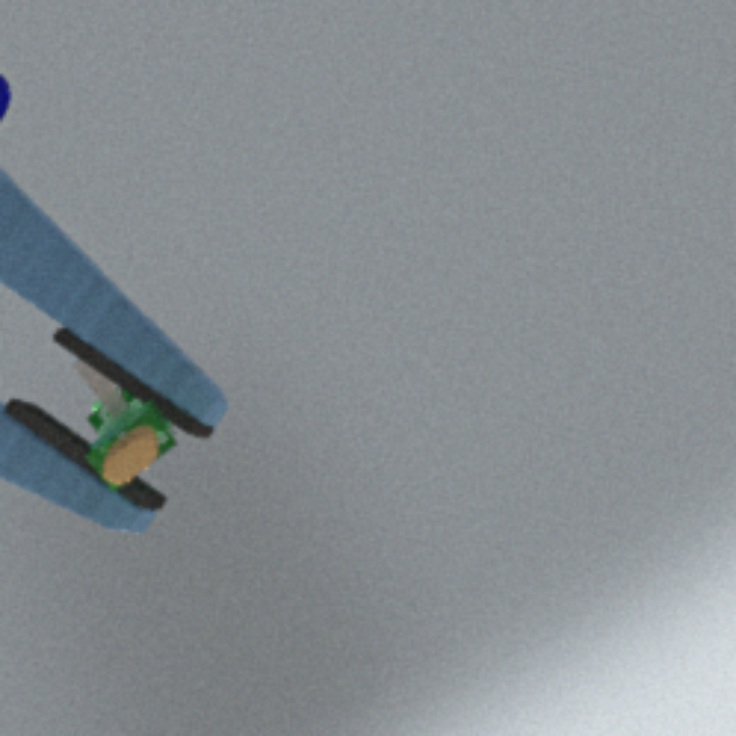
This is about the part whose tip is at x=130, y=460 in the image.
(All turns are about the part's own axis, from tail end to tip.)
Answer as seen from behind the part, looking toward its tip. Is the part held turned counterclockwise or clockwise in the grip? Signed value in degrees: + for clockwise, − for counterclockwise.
-20
